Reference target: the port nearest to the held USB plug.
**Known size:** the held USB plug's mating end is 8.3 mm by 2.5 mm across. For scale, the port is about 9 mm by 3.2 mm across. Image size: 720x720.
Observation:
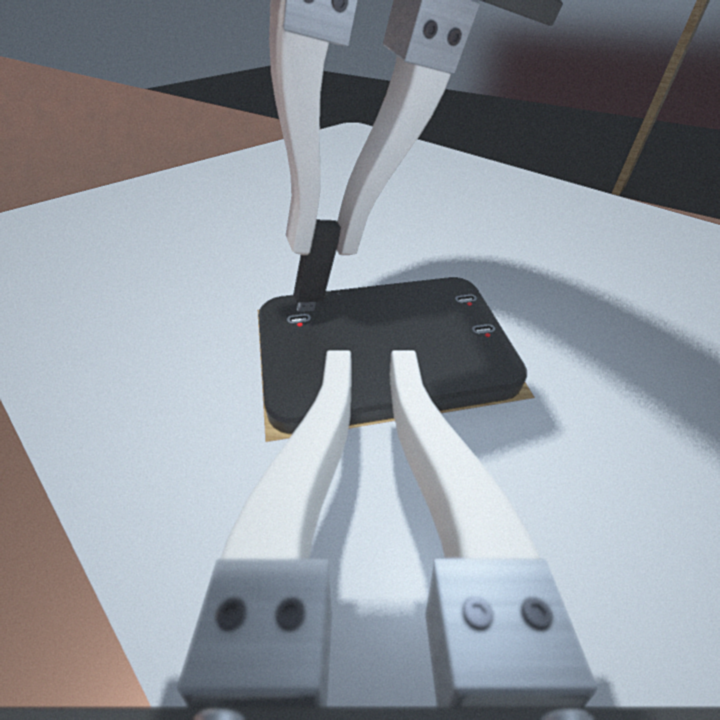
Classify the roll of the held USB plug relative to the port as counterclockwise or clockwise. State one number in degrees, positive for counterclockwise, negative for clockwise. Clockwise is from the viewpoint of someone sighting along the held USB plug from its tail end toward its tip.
10
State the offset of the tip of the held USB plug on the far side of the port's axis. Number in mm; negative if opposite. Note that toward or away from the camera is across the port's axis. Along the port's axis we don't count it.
-2.6
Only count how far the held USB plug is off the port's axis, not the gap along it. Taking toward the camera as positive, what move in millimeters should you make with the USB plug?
-2.6 mm
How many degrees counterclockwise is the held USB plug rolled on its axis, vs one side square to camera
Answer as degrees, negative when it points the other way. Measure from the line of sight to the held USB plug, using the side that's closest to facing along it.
25
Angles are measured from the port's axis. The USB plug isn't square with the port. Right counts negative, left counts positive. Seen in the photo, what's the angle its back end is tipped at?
-14°
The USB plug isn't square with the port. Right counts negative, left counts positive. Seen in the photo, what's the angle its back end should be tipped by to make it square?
14°
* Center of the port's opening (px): (298, 318)
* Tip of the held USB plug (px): (305, 309)
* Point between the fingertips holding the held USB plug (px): (320, 248)
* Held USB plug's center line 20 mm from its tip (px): (313, 273)
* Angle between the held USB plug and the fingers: 0°
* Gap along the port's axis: 7.4 mm
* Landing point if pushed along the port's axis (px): (306, 321)
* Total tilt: 14°
